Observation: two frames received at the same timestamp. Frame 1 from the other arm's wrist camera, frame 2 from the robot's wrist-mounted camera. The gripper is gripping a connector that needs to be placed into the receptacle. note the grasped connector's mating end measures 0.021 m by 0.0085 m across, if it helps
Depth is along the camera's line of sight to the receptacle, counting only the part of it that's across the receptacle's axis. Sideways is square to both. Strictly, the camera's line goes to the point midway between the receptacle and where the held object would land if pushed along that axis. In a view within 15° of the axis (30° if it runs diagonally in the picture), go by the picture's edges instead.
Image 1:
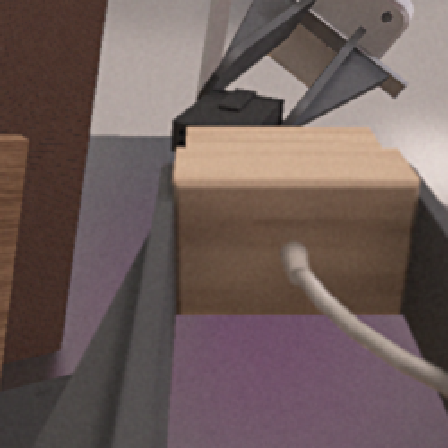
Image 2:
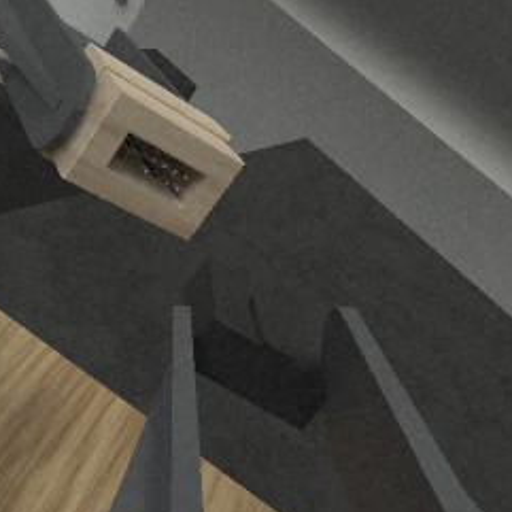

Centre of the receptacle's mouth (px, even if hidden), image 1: (275, 178)
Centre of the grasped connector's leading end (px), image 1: (209, 143)
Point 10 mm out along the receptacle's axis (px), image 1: (270, 158)
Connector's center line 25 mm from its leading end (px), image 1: (240, 112)
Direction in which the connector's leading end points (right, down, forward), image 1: [-0.36, 0.32, -0.87]
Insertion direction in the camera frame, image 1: [0.00, 0.36, -0.93]
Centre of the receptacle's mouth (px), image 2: (157, 171)
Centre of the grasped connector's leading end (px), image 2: (241, 297)
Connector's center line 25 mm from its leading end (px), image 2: (256, 361)
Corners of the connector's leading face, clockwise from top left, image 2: (208, 252), (299, 307), (274, 340), (183, 288)
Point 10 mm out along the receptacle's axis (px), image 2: (172, 192)
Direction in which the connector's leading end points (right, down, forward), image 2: [0.01, -0.35, 0.94]
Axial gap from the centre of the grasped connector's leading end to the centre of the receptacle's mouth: 32.3 mm
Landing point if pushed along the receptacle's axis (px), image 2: (186, 217)
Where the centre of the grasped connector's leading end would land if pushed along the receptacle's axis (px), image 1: (210, 206)

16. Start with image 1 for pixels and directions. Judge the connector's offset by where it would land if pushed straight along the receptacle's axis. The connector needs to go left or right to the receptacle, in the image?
Right

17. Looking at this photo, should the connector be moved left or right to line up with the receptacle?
It should be moved right.

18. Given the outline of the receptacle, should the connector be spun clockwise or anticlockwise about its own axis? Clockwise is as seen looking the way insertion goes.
Clockwise

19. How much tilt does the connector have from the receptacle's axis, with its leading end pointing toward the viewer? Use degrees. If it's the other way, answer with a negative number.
3.8

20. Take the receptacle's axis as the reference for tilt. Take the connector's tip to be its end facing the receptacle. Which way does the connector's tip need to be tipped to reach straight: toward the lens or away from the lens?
Away from the lens, by 3.8°.

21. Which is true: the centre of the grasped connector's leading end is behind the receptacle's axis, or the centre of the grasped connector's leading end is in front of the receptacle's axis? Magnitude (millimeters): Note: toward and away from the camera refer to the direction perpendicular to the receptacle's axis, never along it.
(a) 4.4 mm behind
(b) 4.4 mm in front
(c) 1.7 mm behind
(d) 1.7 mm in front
a

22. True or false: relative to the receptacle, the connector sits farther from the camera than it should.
True

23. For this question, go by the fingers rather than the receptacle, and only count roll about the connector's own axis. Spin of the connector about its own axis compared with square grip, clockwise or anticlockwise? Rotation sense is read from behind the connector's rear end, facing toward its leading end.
Clockwise

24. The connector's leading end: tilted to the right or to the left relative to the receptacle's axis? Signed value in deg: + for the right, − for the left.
-21.0
